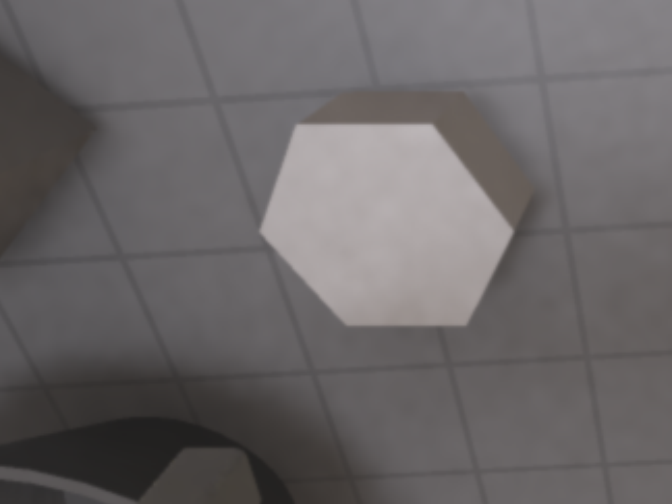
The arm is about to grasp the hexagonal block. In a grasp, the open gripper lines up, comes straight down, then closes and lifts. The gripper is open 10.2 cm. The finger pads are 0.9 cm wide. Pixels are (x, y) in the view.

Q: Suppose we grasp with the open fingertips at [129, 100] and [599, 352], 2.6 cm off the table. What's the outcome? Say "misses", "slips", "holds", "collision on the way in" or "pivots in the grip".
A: misses
